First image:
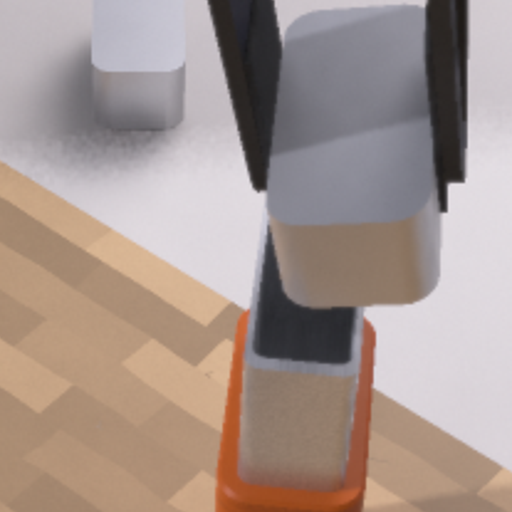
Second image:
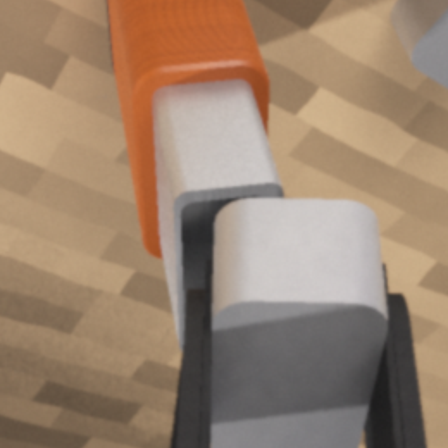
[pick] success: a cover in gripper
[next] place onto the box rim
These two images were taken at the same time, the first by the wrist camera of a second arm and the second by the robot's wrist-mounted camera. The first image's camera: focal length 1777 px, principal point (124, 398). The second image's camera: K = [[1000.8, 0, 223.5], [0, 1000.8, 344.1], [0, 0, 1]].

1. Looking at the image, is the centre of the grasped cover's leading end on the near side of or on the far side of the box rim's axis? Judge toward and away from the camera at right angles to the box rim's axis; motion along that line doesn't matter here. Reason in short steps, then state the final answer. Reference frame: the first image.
The first image: leading end at (366, 196), box rim at (309, 282)
The second image: leading end at (288, 296), box rim at (228, 275)
Let g be the gap along the axis, d the offset away from the first image's camera, and s the offset to the right in the first image
s ≈ 6.4 mm
In the first image it looks 12.2 mm out along the axis: 0.71 g + 0.7 d - 0.01 s = 12.2
In the second image it looks 4.8 mm out along the axis: 0.72 g - 0.68 d + 0.13 s = 4.8
Solving: g = 11.3 mm, d = 6.1 mm
Final answer: far side
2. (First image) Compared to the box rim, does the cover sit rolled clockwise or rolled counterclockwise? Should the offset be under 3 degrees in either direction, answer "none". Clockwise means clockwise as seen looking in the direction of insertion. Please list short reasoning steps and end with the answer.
Across its leading end, its midline runs from (291, 199) to (443, 192)
Matched to the box rim, that would run from (291, 199) to (443, 192)
So it's rolled about 0°
Final answer: none
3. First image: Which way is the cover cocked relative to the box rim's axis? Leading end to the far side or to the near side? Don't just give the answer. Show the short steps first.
Leading end at (366, 196)
10 mm back along its center line: (358, 143)
If it were straight, that would be at (373, 139)
The difference has a component of 4.8 px to the near side
At about 4.96 px/mm, that's 4.8 / 4.96 = 1.0 mm
Its tail end leans asin(1.0 / 10) = 6° that way, so its leading end points to the far side
Final answer: far side
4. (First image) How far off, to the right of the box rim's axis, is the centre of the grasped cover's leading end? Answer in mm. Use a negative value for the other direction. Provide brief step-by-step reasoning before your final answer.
Leading end at (366, 196), box rim at (309, 282)
Gap along the axis ≈ 11.3 mm
Pushed straight on, it lands at (359, 256)
Its miss has a component of 46.3 px right
Scale that way ≈ 7.23 px/mm
Offset = 46.3 / 7.23 = 6.4 mm
Final answer: +6.4
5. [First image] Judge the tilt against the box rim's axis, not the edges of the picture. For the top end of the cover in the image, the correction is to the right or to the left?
right
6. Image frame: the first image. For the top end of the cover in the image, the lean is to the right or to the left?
left
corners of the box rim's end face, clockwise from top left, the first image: (265, 195), (372, 204), (359, 378), (242, 367)
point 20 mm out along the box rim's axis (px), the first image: (320, 172)
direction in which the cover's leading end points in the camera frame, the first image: [0.20, 0.60, 0.78]
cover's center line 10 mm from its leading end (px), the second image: (290, 356)
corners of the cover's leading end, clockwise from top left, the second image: (215, 195), (383, 198), (346, 377), (213, 374)
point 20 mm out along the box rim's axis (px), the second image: (252, 379)
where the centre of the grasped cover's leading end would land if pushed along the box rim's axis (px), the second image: (272, 241)
